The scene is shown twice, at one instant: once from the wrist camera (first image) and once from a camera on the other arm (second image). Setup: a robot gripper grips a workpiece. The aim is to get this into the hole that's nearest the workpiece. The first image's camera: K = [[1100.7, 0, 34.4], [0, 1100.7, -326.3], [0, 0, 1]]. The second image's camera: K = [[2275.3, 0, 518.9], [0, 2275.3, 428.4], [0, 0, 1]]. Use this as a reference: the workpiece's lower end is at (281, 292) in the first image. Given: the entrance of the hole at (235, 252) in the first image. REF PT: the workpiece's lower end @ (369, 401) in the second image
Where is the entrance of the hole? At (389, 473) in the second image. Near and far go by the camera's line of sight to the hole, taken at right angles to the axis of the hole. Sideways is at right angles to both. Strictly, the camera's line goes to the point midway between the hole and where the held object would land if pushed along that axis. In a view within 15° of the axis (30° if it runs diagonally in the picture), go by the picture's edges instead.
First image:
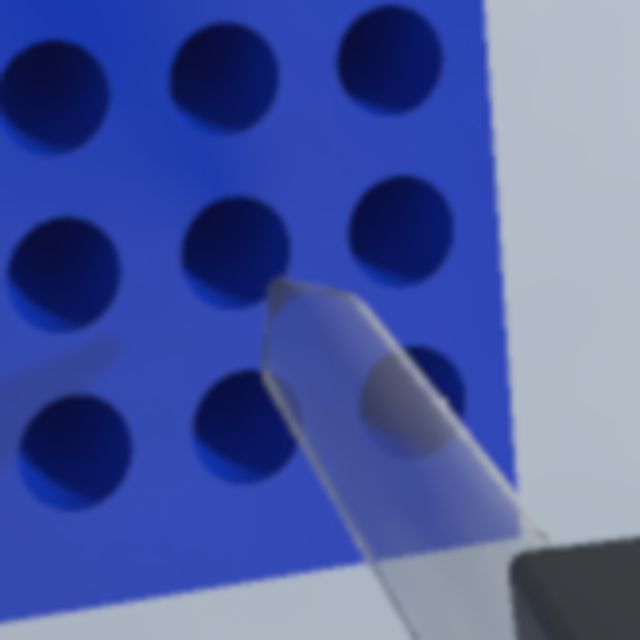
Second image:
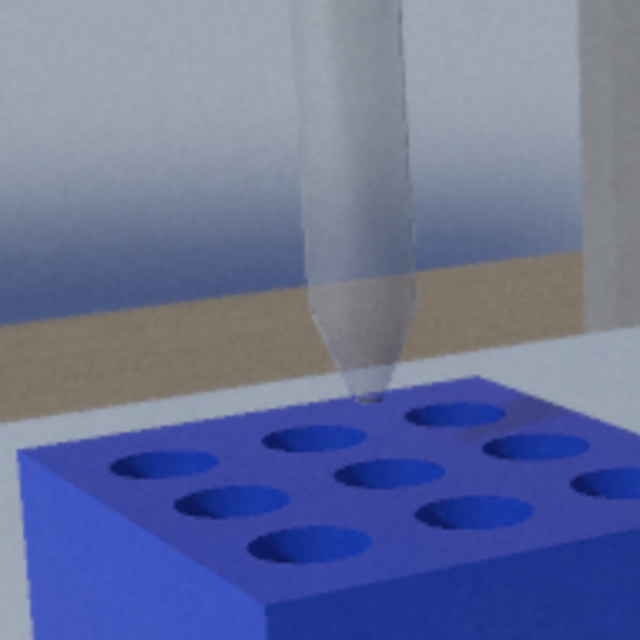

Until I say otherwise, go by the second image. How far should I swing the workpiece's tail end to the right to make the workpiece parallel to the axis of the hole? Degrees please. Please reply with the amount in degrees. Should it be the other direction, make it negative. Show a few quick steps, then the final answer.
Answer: Tip at (369, 401)
30 mm back along its center line: (352, 127)
If it were straight, that would be at (356, 126)
The difference has a component of 4.1 px to the left
At about 9.46 px/mm, that's 4.1 / 9.46 = 0.4 mm
Its tail end leans asin(0.4 / 30) = 1° that way, so its tip points to the right
So: +1

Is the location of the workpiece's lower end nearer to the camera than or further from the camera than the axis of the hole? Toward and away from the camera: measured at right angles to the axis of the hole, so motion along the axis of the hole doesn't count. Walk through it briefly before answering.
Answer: The second image: tip at (369, 401), hole at (389, 473)
The first image: tip at (281, 292), hole at (235, 252)
Let g be the gap along the axis, d the offset away from the second image's camera, and s the offset to the right in the second image
s ≈ -1.9 mm
In the second image it looks 8.0 mm out along the axis: 0.96 g + 0.26 d = 8.0
In the first image it looks 1.9 mm across the axis (right is positive): -0.8 d - 0.59 s = 1.9
Solving: g = 8.6 mm, d = -1.0 mm
So: nearer
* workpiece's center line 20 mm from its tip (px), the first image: (367, 419)
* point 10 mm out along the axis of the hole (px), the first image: (265, 303)
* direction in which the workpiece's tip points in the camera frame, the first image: [-0.14, 0.02, 0.99]
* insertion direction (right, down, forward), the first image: [-0.12, 0.01, 0.99]
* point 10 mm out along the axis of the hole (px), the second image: (385, 385)
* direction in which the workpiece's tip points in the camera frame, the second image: [0.04, 0.96, 0.26]
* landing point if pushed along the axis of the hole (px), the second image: (372, 476)
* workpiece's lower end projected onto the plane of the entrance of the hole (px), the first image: (254, 249)
